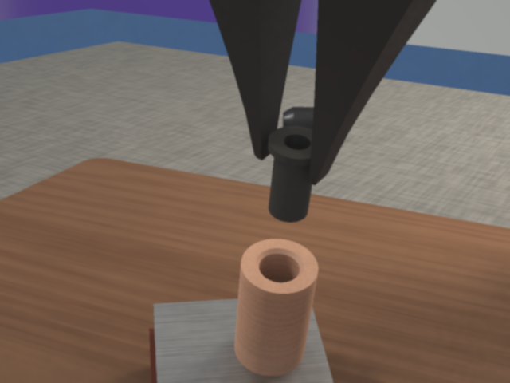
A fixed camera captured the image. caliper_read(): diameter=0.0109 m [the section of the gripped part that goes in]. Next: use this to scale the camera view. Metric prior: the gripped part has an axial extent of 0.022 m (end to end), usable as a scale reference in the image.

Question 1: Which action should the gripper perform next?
It's lined up and straight, so slide it straight in.
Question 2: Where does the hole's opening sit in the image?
(279, 265)
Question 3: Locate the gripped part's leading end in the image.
(288, 209)
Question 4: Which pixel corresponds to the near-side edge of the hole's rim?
(277, 279)
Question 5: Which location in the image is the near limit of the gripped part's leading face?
(286, 222)
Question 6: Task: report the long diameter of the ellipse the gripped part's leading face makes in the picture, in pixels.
40 px
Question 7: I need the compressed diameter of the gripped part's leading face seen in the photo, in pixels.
25 px
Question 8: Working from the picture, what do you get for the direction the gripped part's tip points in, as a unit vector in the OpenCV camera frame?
[-0.07, 0.78, 0.62]
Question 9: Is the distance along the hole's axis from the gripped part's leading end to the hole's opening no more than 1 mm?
No
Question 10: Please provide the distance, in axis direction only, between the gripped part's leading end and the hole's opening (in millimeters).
21.4 mm
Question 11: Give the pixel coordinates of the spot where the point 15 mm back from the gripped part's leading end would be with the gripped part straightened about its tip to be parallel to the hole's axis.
(293, 164)
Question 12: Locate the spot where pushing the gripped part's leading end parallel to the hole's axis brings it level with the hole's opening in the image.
(280, 265)
